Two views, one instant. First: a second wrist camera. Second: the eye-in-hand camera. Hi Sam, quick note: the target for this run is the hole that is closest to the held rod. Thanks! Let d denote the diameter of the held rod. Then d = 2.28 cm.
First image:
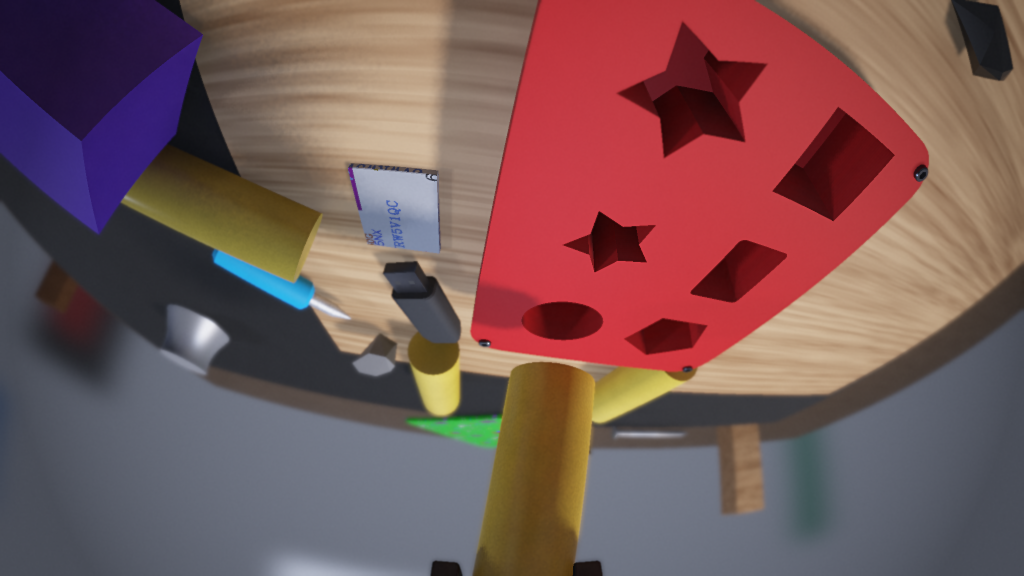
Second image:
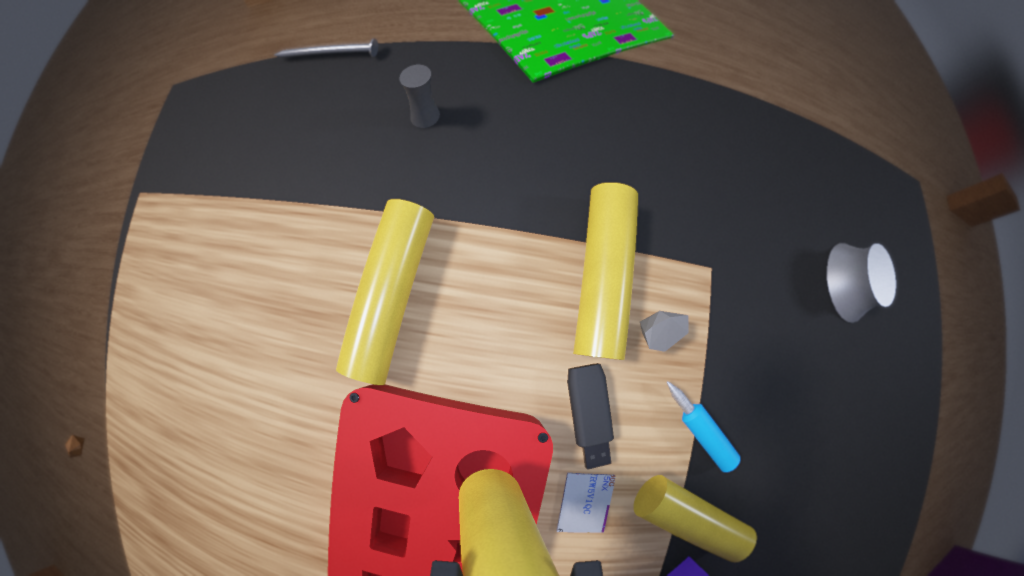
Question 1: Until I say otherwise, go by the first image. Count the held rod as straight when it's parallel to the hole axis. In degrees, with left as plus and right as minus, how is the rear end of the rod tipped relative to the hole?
+5°

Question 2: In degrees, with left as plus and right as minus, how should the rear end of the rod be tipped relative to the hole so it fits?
-5°

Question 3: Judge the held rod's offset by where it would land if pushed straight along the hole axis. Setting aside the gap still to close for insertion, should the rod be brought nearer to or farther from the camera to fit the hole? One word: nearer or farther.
farther

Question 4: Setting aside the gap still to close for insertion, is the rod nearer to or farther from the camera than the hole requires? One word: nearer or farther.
nearer

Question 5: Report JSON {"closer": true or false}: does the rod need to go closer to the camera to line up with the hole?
{"closer": false}

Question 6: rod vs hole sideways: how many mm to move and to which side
2.4 mm, right

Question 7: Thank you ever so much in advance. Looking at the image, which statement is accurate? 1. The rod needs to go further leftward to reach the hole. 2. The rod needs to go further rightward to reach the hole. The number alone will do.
2

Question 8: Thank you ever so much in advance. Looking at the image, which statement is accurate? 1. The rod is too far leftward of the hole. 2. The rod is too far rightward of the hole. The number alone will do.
1

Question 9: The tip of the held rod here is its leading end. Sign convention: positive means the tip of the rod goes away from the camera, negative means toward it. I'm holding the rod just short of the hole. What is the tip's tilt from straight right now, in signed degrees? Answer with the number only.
4
